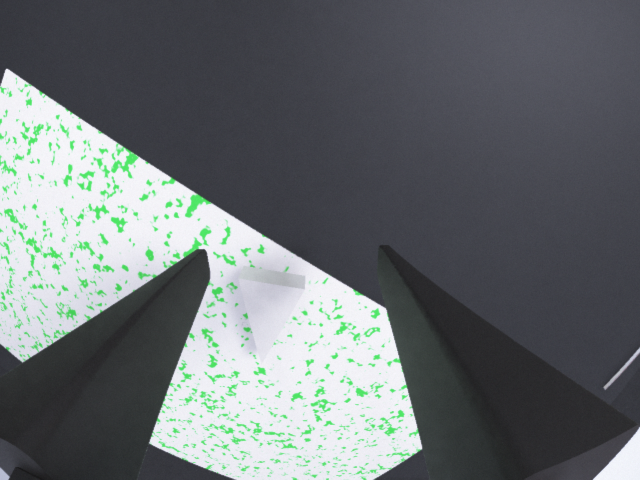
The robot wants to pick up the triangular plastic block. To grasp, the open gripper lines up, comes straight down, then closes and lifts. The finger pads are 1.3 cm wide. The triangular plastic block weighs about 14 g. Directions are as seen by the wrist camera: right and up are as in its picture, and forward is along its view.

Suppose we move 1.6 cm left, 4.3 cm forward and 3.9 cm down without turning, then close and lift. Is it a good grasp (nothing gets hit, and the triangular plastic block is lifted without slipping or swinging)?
No

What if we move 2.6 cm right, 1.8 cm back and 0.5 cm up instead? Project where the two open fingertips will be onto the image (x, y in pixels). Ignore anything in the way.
(262, 253) and (454, 249)

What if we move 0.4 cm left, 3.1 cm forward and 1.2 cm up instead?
(222, 235) and (359, 232)
